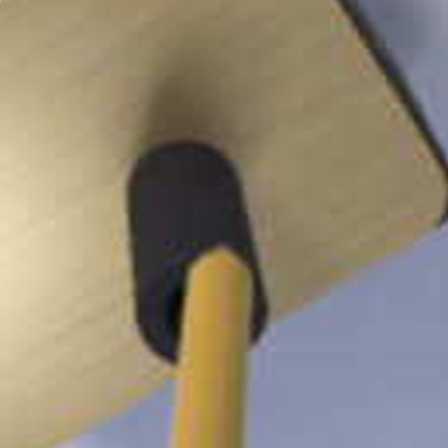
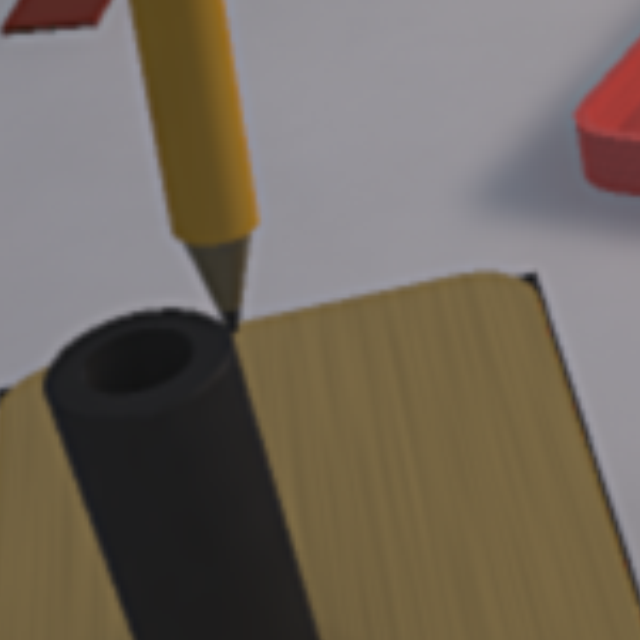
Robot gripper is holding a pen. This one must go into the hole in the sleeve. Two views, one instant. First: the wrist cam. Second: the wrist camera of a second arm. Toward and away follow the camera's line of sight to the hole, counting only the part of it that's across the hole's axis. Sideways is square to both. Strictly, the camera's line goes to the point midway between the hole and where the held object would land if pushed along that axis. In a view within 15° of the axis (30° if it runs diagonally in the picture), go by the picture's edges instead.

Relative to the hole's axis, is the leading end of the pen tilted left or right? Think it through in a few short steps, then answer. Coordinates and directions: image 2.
Leading end at [233, 332]
20 mm back along its center line: [198, 130]
If it were straight, that would be at [179, 141]
The difference has a component of 22.8 px right
At about 11.91 px/mm, that's 22.8 / 11.91 = 1.9 mm
Its tail end leans asin(1.9 / 20) = 5° that way, so its leading end points left
So: left
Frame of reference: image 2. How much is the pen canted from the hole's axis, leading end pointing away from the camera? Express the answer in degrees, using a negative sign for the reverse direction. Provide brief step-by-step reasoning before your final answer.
If it were straight, the pen would be seen about 58° from end-on
It's seen about 62° from end-on
Its tail end leans 62 - 58 = 4° farther from the camera, so its leading end points closer to the camera
So: -4
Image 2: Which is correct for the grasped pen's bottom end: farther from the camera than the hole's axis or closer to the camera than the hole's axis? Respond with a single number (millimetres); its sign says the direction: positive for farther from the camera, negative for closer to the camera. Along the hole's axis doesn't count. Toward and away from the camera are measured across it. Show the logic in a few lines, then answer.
Image 2: leading end at [233, 332], hole at [138, 360]
Image 1: leading end at [222, 245], hole at [202, 313]
Let g be the gap along the axis, d the offset away from image 2's camera, and s the offset to the right in image 2
s ≈ 9.0 mm
In image 2 it looks -0.1 mm out along the axis: 0.84 g + 0.54 d - 0.01 s = -0.1
In image 1 it looks 4.0 mm across the axis (right is positive): -0.85 d - 0.53 s = 4.0
Solving: g = 6.6 mm, d = -10.3 mm
So: -10.3
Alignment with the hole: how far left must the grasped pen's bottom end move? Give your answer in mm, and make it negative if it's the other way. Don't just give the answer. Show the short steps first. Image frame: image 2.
Leading end at [233, 332], hole at [138, 360]
Gap along the axis ≈ 6.6 mm
Pushed straight in, it lands at [250, 389]
Its miss has a component of 98.5 px right
Scale that way ≈ 10.92 px/mm
Offset = 98.5 / 10.92 = 9.0 mm
So: +9.0
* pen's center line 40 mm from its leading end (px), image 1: [211, 396]
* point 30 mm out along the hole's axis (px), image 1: [219, 430]
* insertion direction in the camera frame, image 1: [-0.02, -0.62, 0.79]
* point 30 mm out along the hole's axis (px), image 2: [48, 84]
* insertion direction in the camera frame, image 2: [0.10, 0.81, 0.57]
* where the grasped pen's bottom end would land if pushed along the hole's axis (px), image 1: [218, 223]
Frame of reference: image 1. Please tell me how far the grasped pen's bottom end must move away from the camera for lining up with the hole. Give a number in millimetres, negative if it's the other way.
+13.0
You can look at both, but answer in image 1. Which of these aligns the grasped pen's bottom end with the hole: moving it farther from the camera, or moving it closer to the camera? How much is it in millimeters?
farther, 13.0 mm
